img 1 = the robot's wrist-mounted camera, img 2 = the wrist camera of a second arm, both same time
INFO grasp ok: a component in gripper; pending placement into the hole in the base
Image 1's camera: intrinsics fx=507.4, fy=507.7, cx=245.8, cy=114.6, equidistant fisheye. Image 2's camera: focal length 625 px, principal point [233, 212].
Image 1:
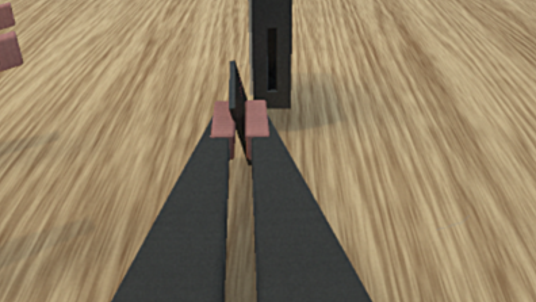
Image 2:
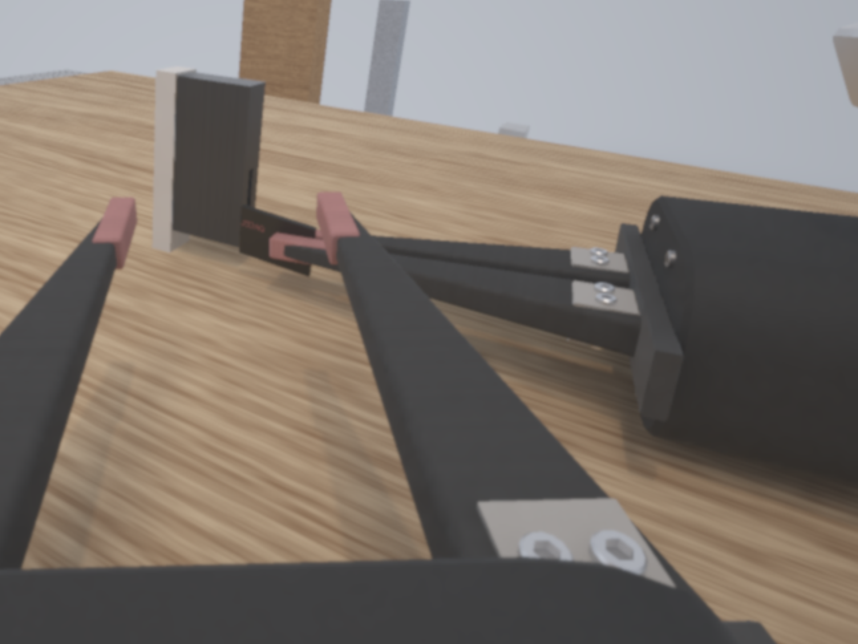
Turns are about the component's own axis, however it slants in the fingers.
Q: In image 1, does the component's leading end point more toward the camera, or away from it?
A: away
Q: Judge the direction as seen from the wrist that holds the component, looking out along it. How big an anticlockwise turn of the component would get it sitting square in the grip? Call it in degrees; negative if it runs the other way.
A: -14
